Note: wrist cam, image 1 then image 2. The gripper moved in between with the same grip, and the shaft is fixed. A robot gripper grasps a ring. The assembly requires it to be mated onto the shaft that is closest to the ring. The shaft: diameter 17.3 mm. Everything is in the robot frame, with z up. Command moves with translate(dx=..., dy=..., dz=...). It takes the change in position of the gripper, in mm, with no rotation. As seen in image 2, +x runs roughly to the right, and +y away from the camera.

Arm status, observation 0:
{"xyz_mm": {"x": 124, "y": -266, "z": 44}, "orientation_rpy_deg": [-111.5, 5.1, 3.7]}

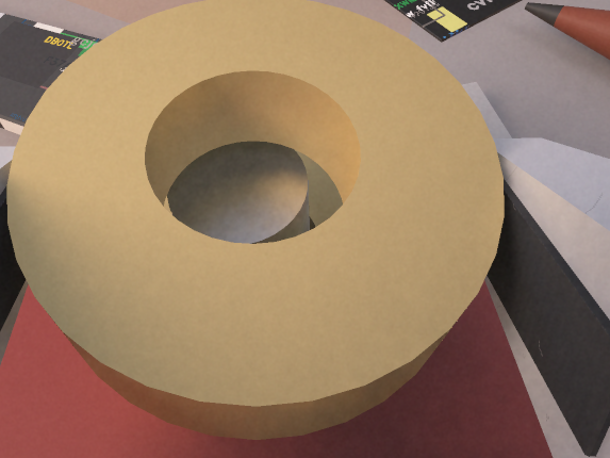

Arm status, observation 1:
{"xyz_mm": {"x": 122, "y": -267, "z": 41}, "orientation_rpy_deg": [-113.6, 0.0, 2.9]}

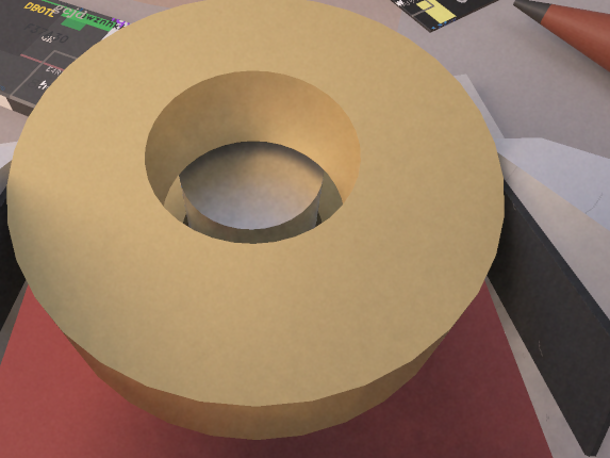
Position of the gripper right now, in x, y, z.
{"x": 122, "y": -267, "z": 41}
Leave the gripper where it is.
translate(dx=0, dy=0, dz=0)
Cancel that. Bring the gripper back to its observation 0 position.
translate(dx=2, dy=1, dz=3)
